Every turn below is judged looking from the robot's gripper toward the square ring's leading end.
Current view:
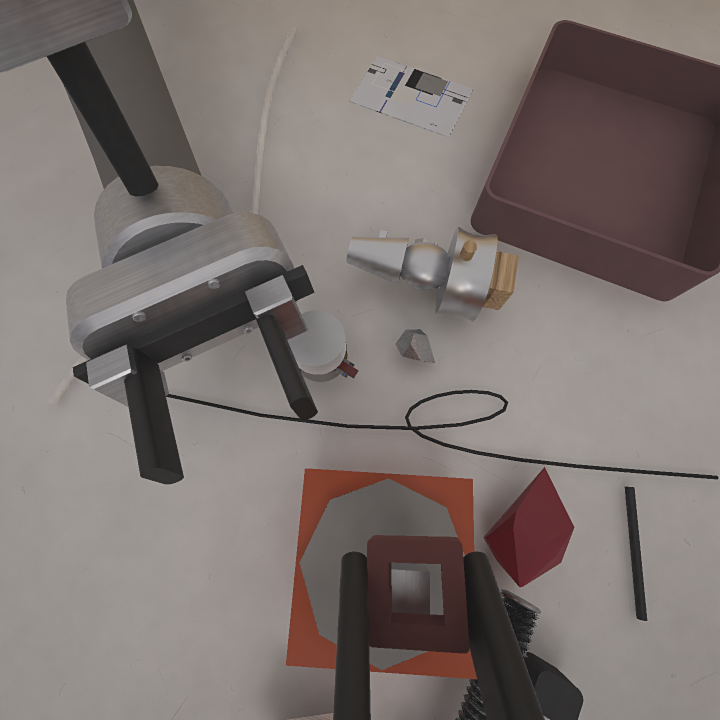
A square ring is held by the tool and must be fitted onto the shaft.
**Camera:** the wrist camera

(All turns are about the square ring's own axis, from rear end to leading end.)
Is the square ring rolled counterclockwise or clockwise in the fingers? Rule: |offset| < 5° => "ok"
ok
